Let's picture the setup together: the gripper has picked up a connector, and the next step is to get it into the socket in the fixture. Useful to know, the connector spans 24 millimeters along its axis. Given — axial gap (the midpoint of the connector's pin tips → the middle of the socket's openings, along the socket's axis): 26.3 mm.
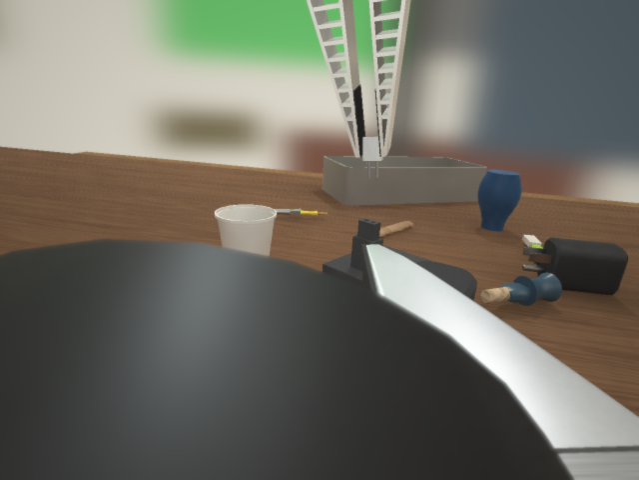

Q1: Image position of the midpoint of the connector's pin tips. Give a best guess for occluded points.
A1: (372, 177)
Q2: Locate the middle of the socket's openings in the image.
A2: (369, 221)
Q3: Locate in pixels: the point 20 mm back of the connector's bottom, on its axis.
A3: (372, 144)
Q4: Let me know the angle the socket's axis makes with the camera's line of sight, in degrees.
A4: 74°
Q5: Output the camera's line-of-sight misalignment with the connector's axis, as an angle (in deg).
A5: 82°
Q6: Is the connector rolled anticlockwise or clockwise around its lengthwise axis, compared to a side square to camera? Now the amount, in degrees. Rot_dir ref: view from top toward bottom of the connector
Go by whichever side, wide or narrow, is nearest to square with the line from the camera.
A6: Can't tell exactly from this view: somewhere between 27° clockwise and 14° anticlockwise. A closer look or another angle would help.
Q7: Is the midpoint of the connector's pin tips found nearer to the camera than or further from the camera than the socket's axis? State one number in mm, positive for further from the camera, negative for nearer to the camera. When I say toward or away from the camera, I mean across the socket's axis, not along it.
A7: +8.1
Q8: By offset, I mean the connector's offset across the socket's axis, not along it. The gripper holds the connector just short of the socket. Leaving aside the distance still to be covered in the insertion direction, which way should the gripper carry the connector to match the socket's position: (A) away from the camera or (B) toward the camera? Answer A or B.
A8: B
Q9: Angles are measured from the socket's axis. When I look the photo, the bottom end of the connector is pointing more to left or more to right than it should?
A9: right
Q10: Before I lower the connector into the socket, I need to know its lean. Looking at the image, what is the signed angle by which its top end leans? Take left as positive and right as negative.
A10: 5°
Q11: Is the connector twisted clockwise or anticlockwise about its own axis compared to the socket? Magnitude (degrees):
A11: Unclear from this view: probably between 12° anticlockwise and 53° anticlockwise. A closer look or another angle would help.
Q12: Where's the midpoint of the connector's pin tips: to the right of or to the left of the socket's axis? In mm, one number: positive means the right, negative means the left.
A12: -0.8
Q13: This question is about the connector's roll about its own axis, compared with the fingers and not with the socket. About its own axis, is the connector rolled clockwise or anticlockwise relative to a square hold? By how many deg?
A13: Hard to tell from this view: probably between 27° clockwise and 15° anticlockwise. A closer look or another angle would help.
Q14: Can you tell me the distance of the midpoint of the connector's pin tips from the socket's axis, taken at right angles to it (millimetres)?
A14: 8.1 mm
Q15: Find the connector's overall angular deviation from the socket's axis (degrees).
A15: 6°
